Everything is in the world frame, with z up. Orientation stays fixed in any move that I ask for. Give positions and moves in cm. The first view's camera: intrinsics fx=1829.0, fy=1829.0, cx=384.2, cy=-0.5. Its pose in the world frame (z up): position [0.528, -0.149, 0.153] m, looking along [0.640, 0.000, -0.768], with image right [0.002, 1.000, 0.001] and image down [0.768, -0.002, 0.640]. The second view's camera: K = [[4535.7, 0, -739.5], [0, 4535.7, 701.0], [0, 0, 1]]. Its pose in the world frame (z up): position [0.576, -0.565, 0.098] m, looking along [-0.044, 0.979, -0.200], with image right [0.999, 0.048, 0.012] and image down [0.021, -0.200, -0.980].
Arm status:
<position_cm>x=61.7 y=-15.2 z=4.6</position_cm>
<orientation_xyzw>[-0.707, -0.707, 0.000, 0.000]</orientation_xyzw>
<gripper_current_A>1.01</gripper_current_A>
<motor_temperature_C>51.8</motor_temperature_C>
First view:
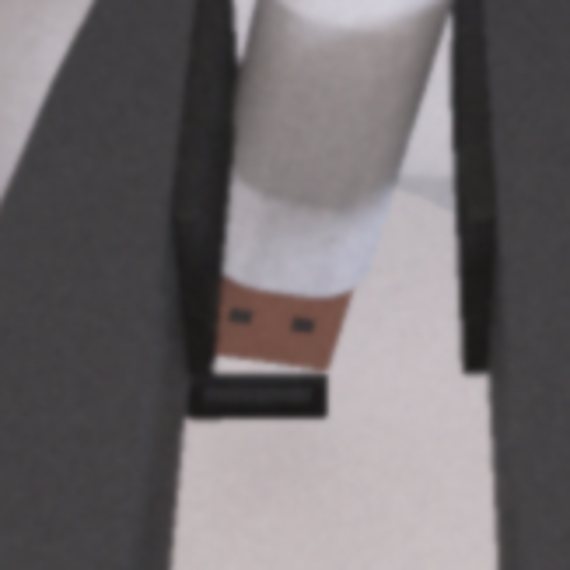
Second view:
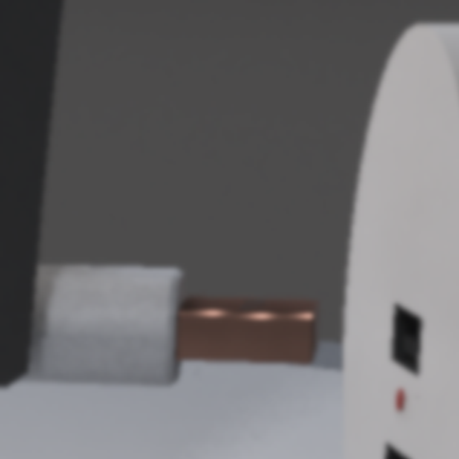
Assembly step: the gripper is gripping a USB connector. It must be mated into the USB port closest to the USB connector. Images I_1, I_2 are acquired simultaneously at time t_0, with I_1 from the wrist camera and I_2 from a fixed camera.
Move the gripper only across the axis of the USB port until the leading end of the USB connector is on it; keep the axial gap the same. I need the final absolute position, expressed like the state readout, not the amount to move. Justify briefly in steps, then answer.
Now at x=61.7 y=-15.2 z=4.6
Move by x=0.0 y=-0.1 z=0.0
x: 61.7 + 0.0 = 61.7
y: -15.2 - 0.1 = -15.3
z: 4.6 + 0.0 = 4.6
Final answer: x=61.7 y=-15.3 z=4.6

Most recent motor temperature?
51.8 C
